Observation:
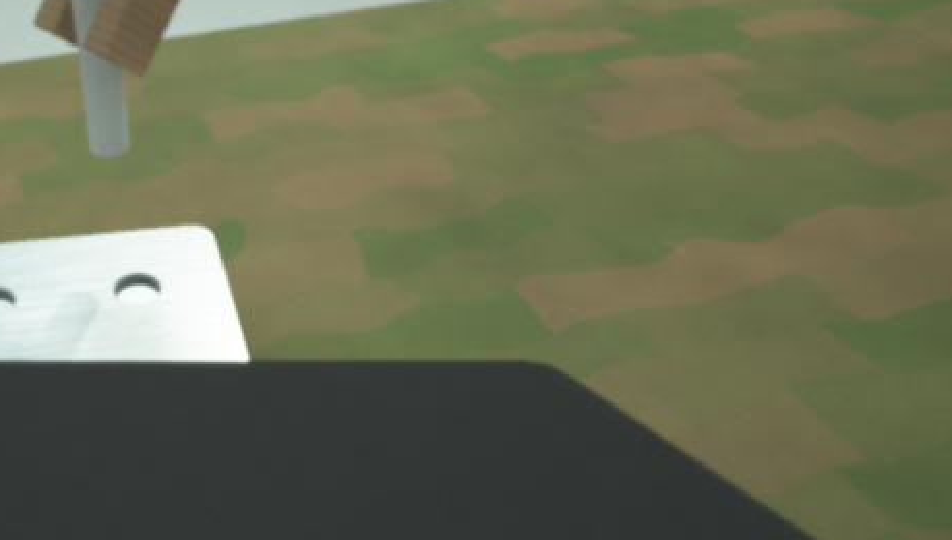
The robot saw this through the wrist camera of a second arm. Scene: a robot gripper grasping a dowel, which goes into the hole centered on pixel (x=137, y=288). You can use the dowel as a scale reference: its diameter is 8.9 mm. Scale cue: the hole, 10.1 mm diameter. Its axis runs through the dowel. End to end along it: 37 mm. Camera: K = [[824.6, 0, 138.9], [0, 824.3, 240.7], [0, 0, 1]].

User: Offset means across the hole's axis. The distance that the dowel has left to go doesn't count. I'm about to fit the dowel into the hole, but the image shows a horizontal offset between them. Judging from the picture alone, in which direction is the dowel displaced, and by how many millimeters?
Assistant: Left, 4.0 mm.
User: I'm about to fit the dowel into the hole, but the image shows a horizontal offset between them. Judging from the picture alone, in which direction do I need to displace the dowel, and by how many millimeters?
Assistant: Right, 4.0 mm.
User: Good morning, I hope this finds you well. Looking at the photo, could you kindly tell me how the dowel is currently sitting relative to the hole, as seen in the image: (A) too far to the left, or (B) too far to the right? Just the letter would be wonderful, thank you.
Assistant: A
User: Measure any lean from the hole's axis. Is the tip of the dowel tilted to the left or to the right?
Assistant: The tip is tilted to the right.
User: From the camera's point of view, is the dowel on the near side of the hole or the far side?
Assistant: The far side.
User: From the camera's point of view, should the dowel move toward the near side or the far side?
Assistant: Toward the near side.
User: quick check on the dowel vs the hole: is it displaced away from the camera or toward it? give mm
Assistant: away from the camera, 19.6 mm
